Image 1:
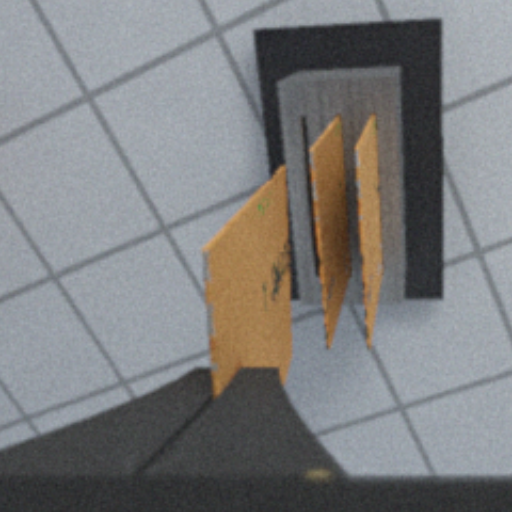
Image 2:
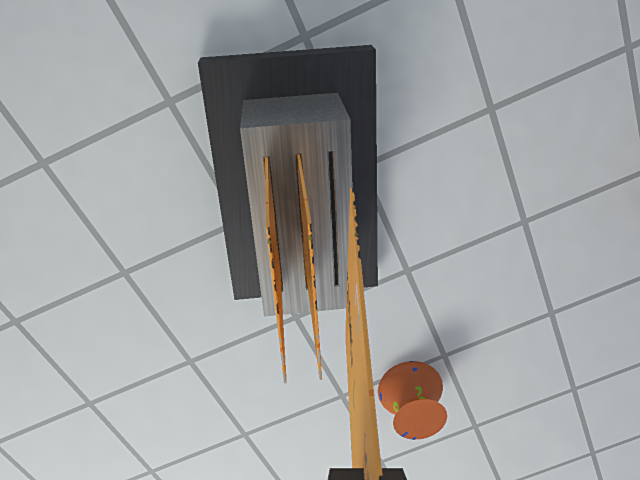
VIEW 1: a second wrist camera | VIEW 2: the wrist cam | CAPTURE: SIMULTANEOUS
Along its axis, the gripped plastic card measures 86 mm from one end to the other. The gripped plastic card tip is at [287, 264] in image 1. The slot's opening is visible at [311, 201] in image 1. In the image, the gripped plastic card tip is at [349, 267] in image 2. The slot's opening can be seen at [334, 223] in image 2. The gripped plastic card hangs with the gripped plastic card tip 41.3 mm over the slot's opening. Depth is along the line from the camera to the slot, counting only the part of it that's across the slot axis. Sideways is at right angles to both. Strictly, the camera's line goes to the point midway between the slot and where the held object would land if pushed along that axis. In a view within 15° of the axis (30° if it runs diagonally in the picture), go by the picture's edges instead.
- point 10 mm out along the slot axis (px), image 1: [305, 210]
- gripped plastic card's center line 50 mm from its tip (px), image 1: [258, 334]
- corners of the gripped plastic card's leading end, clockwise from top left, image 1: [282, 170], [285, 170], [292, 350], [289, 350]
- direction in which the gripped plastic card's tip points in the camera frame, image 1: [0.00, -0.30, 0.95]
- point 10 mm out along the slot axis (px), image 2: [337, 236]
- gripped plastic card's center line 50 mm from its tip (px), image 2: [358, 402]
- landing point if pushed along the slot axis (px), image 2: [333, 208]
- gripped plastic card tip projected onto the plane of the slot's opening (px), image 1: [312, 218]

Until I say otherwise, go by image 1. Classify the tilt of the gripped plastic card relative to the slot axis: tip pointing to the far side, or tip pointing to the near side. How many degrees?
far side, 7°

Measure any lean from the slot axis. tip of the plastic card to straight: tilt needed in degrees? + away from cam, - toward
-7°

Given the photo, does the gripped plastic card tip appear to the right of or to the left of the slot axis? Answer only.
right

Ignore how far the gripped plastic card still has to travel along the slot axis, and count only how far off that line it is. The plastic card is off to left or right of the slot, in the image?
Right

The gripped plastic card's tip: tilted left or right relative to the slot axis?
left

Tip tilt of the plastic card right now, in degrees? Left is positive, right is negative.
+2°

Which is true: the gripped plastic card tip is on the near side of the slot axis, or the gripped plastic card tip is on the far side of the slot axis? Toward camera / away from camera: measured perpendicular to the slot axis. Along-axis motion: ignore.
far side

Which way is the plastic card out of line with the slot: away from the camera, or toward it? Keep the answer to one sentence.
It is out of line away from the camera.

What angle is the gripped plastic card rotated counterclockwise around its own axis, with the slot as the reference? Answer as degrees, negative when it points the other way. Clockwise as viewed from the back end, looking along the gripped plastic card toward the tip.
-3

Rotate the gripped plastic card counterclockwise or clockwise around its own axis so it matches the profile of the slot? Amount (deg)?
counterclockwise, 3°
